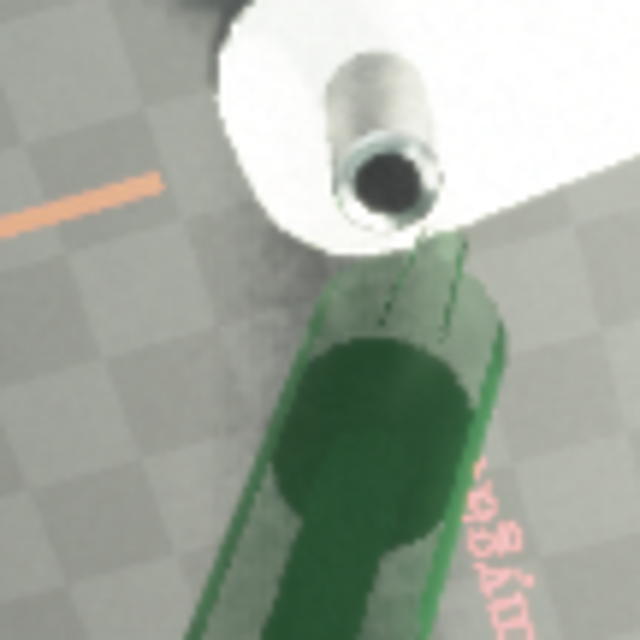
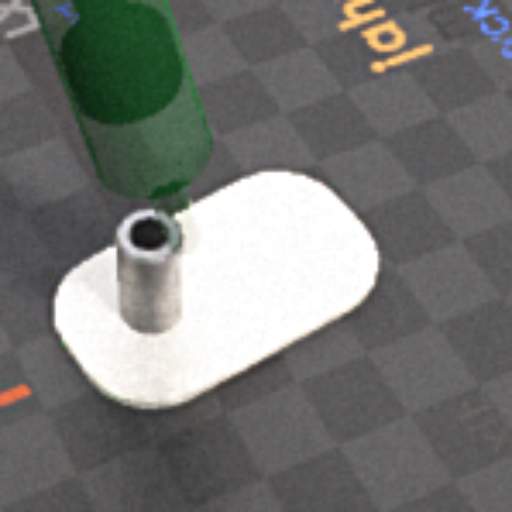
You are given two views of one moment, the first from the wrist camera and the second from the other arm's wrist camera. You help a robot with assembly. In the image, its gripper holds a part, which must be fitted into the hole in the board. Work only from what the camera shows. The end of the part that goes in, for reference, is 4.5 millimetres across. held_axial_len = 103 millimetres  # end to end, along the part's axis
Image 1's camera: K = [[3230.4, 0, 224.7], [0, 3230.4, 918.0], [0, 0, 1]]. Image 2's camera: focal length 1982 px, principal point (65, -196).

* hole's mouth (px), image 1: (388, 184)
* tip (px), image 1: (440, 245)
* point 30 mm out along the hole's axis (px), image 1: (418, 399)
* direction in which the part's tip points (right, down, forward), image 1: [0.19, -0.58, 0.79]
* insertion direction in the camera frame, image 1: [-0.02, -0.62, 0.78]
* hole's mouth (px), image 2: (149, 233)
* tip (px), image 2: (185, 243)
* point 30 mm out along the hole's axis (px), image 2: (144, 50)
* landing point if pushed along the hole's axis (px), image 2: (186, 254)
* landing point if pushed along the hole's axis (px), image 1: (438, 231)

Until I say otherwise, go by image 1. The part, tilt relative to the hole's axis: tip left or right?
right

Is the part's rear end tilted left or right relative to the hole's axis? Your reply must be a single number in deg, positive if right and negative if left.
-12

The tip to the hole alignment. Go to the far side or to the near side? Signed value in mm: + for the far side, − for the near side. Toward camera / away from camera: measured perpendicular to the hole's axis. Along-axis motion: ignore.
-4

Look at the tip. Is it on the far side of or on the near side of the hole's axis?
far side

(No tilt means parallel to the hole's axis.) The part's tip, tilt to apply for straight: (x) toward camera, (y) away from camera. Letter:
x

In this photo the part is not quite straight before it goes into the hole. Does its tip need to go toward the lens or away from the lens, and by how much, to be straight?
Toward the lens, 4°

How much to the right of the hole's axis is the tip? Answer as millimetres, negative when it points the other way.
3

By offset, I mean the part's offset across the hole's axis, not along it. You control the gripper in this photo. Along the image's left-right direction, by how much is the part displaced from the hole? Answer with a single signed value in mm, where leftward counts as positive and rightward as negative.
-3 mm
